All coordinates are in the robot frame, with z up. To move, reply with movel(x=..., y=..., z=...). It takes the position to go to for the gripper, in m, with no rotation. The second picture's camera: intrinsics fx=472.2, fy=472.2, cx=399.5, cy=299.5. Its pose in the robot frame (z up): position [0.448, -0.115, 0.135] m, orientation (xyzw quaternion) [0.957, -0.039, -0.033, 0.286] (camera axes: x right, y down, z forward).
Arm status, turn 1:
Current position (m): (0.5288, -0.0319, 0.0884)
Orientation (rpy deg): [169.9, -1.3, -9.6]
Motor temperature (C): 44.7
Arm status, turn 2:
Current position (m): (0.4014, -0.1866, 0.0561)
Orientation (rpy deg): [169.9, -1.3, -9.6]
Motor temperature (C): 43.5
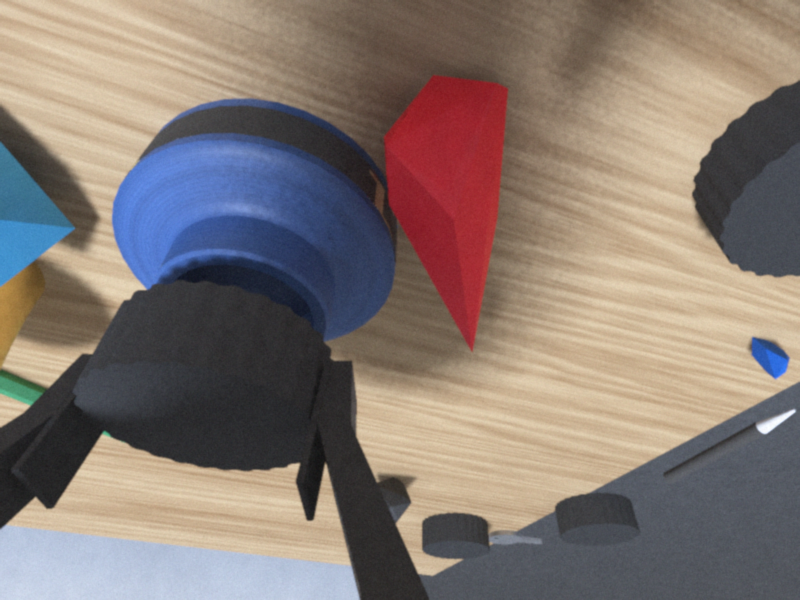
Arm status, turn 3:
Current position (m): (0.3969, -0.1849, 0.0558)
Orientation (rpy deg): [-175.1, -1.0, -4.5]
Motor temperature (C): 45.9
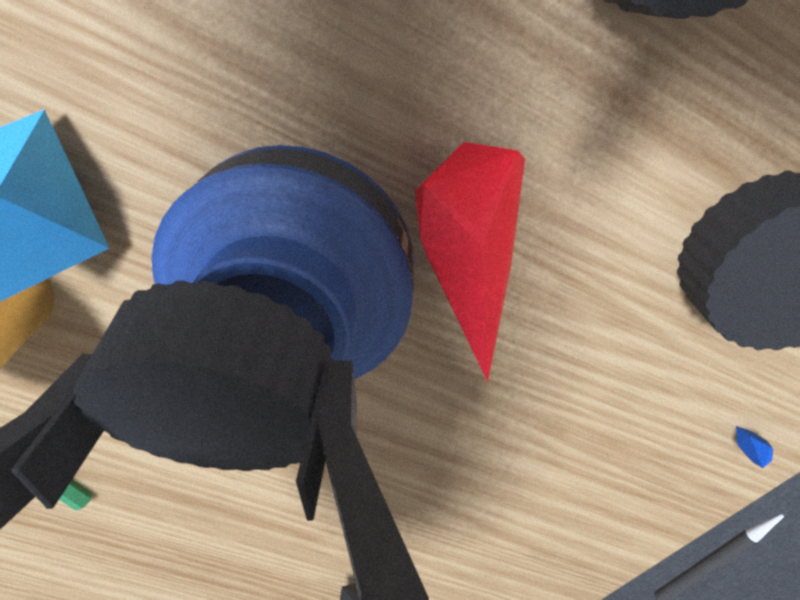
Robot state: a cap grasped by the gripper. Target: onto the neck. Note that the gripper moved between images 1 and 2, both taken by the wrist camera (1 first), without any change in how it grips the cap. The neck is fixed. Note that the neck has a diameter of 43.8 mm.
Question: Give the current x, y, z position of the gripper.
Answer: (0.3969, -0.1849, 0.0558)
